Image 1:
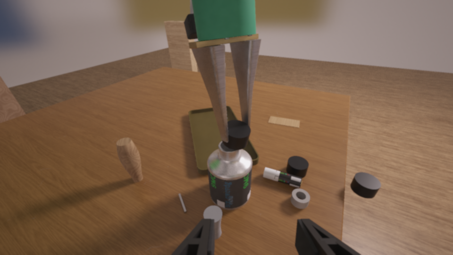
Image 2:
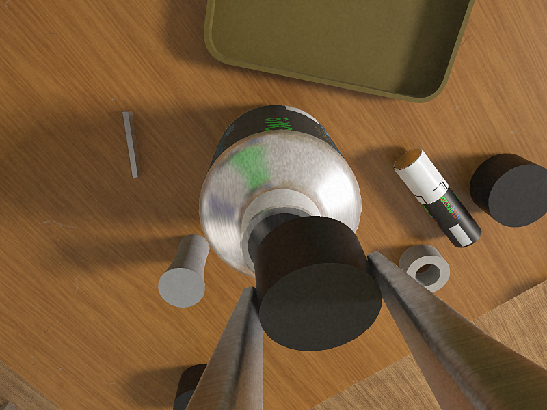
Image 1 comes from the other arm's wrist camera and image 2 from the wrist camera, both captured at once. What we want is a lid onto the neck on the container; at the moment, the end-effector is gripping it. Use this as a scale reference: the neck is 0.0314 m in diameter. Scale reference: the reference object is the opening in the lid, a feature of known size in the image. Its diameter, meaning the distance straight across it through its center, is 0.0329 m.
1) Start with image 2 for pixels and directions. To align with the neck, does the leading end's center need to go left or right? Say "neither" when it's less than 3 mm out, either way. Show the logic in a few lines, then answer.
Leading end at [307, 259], neck at [284, 246]
Gap along the axis ≈ 6.8 mm
Pushed straight on, it lands at [305, 250]
Its miss has a component of 21.0 px right
Scale that way ≈ 2.81 px/mm
Offset = 21.0 / 2.81 = 7.5 mm
Answer: Left
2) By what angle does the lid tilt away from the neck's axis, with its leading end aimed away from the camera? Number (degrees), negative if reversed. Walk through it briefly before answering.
If it were straight, the lid would be seen about 30° from end-on
It's seen about 42° from end-on
Its back end leans 42 - 30 = 12° away from the camera, so its leading end points toward the camera
Answer: -12
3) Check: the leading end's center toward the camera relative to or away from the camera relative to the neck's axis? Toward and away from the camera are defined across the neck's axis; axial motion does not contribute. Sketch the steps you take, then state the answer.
Image 2: leading end at [307, 259], neck at [284, 246]
Image 1: leading end at [234, 140], neck at [229, 145]
Let g be the gap along the axis, d the offset away from image 2's camera, and s the offset to the right in image 2
s ≈ 7.5 mm
In image 2 it looks 5.4 mm out along the axis: 0.46 g + 0.88 d - 0.05 s = 5.4
In image 1 it looks 6.4 mm out along the axis: 0.79 g - 0.51 d + 0.35 s = 6.4
Solving: g = 6.7 mm, d = 3.0 mm
Answer: Away
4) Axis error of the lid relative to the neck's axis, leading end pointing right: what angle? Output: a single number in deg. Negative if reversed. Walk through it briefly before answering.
Leading end at [307, 259]
20 mm back along its center line: [318, 302]
If it were straight, that would be at [314, 292]
The difference has a component of 3.0 px right
At about 3.33 px/mm, that's 3.0 / 3.33 = 0.9 mm
Its back end leans asin(0.9 / 20) = 3° that way, so its leading end points left
Answer: -3
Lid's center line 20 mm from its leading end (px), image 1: [237, 130]
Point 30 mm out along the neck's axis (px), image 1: [229, 127]
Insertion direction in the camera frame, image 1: [0.02, 0.84, 0.54]
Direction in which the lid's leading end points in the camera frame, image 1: [-0.13, 0.75, 0.65]
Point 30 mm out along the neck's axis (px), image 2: [289, 294]
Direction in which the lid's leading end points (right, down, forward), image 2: [-0.10, -0.54, 0.83]
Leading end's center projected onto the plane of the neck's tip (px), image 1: [234, 144]
